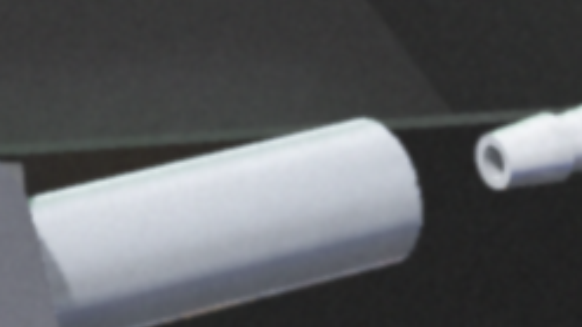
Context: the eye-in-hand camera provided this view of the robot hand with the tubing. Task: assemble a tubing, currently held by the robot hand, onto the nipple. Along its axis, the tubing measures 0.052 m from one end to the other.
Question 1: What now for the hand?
It's lined up and straight, so push it straight on.
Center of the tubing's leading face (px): (381, 189)
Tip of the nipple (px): (493, 161)
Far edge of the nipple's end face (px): (478, 165)
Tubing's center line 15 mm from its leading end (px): (144, 249)
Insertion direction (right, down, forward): [0.95, -0.22, 0.24]
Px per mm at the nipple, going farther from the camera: 9.8
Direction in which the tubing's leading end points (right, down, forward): [0.95, -0.22, 0.24]
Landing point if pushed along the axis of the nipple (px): (493, 161)
